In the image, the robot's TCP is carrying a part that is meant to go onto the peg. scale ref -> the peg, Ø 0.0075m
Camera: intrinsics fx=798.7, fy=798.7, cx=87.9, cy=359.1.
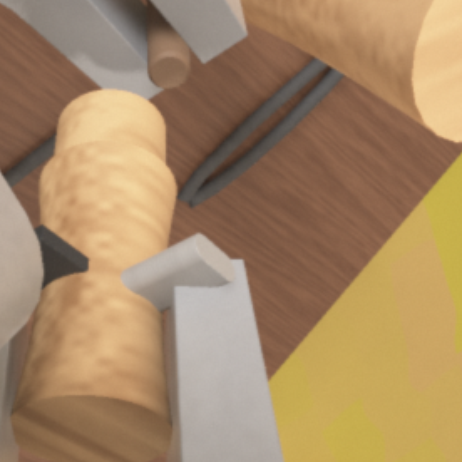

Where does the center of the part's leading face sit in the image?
[111, 131]

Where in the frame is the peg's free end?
[169, 72]

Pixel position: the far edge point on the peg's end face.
[168, 88]

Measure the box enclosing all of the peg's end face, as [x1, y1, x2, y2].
[151, 56, 187, 88]

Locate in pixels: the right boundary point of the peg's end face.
[187, 72]

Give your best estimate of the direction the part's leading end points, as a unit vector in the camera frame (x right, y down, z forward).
[0.06, -0.86, 0.51]

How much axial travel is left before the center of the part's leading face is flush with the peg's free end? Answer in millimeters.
17.2 mm

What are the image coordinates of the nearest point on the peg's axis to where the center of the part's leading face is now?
[172, 136]

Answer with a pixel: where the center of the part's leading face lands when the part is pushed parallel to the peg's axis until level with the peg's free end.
[113, 67]

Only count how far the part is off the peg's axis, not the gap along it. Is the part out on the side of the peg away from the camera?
No

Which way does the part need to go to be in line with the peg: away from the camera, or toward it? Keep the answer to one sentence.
It needs to go away from the camera.

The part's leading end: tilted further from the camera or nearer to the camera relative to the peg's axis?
nearer

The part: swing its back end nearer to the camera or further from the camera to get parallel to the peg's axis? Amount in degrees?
nearer, 5 degrees

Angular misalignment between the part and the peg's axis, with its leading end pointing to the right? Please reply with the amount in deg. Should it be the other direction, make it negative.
2
